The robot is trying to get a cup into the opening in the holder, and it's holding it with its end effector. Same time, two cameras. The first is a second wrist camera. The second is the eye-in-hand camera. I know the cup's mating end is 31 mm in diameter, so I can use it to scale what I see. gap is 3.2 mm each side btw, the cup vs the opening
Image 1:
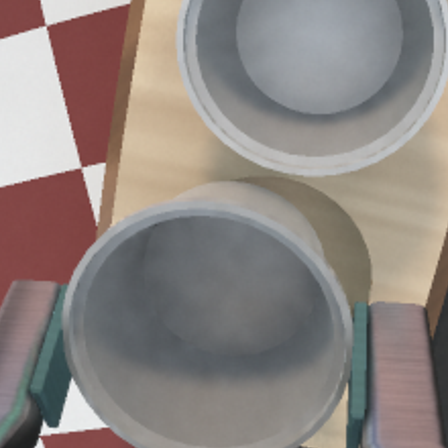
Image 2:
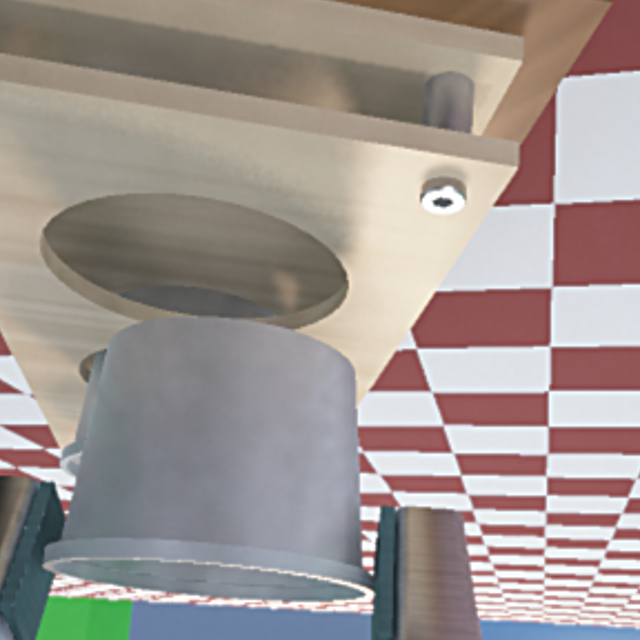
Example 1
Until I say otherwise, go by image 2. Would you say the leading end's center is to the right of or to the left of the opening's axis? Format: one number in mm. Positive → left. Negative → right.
-6
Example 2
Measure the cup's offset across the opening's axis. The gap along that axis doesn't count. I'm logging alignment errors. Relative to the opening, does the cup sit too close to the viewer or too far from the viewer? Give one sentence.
It sits too far from the viewer.
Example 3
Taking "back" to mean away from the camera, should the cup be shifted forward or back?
forward
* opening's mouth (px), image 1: (265, 279)
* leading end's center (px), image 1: (231, 273)
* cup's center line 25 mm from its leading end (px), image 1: (206, 338)
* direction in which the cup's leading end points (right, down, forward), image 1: [0.05, -0.41, 0.91]
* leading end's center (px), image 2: (233, 367)
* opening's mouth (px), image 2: (197, 276)
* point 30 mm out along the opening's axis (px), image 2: (172, 514)
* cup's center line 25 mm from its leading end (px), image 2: (214, 563)
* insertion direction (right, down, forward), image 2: [0.07, -0.98, 0.17]
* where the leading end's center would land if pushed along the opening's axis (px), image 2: (240, 294)
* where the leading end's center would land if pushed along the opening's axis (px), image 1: (238, 254)
